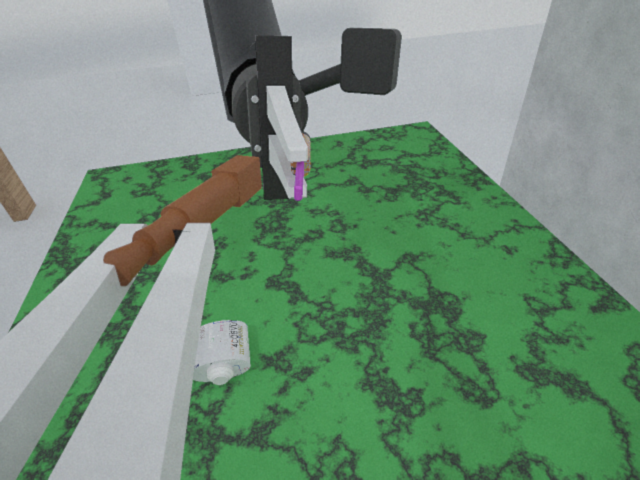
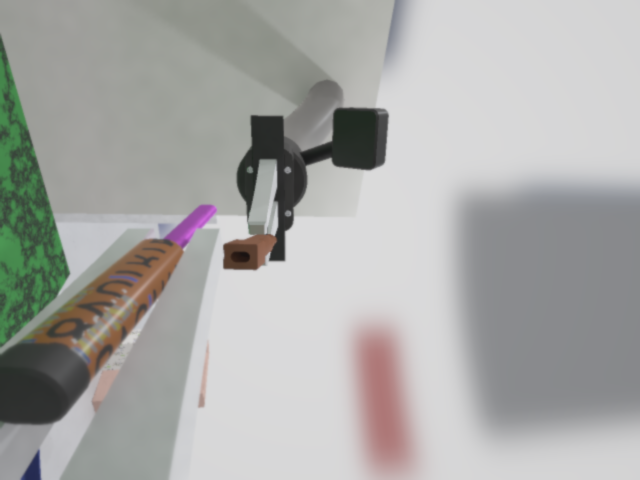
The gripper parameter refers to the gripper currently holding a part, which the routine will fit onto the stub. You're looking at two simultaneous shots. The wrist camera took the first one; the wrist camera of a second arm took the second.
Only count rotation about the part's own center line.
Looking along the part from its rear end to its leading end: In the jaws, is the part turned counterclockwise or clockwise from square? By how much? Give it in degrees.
0°
